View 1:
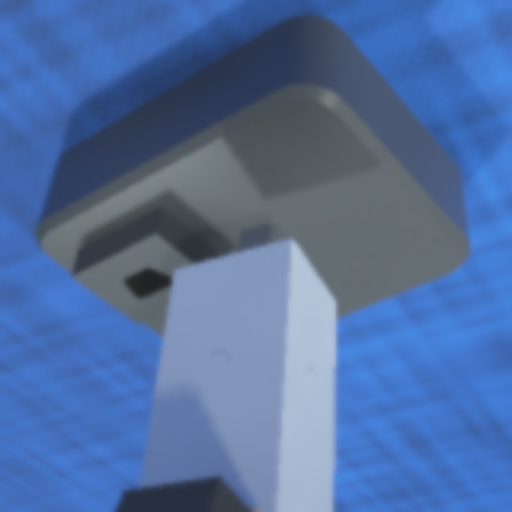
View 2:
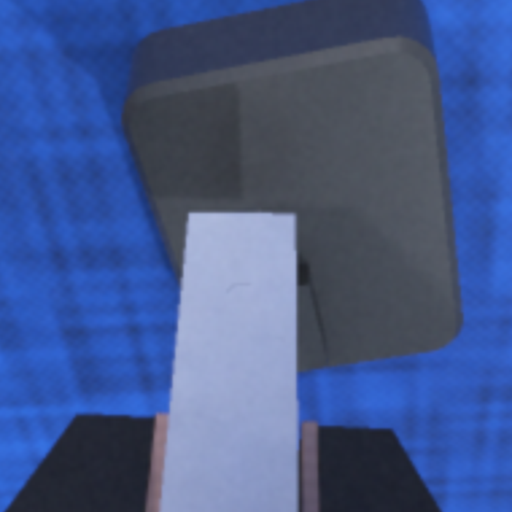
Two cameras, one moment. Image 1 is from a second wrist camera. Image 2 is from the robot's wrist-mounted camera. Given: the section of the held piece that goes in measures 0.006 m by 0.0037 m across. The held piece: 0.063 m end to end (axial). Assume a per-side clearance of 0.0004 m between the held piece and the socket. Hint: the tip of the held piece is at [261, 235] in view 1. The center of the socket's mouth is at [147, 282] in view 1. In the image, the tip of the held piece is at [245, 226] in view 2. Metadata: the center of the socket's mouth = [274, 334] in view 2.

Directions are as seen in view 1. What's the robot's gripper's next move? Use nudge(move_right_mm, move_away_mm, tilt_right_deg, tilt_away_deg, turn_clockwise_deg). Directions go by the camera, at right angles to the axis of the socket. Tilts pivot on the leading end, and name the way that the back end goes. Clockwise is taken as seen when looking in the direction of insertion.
nudge(-13.1, 13.0, 0, 0, -12)
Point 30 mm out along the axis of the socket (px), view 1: [105, 502]
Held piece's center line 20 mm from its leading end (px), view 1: [248, 378]
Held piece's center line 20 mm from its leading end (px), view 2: [241, 333]
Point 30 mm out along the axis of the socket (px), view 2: [272, 498]
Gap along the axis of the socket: 0.8 mm
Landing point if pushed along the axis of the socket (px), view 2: [245, 222]
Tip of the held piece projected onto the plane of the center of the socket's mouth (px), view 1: [261, 230]
